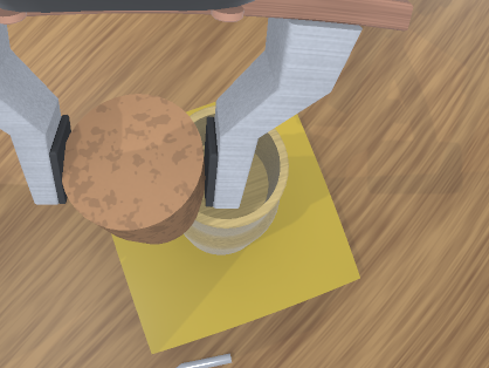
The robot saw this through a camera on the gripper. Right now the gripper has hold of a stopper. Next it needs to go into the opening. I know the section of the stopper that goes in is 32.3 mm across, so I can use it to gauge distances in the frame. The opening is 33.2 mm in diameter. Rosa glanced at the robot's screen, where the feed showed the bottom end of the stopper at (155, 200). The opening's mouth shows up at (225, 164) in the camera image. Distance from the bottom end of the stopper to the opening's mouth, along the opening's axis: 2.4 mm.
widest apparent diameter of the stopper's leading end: 89 px
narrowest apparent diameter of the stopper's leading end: 83 px
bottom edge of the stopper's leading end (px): (154, 244)
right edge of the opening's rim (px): (280, 163)
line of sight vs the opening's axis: 13 deg
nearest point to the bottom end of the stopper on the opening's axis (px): (226, 162)
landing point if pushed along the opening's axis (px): (156, 201)
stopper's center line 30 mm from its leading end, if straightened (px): (140, 181)

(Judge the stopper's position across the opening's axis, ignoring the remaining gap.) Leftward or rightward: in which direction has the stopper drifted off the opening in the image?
Leftward

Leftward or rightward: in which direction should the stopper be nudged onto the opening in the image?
Rightward

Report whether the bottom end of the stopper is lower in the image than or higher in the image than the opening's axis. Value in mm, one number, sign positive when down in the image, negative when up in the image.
11

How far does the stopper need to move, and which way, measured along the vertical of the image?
11 mm toward the top

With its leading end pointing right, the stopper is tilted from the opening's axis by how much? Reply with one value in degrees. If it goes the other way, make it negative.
4

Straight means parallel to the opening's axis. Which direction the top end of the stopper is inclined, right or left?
It is inclined to the left.

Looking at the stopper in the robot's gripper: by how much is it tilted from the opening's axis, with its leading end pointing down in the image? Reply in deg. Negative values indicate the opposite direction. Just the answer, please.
9
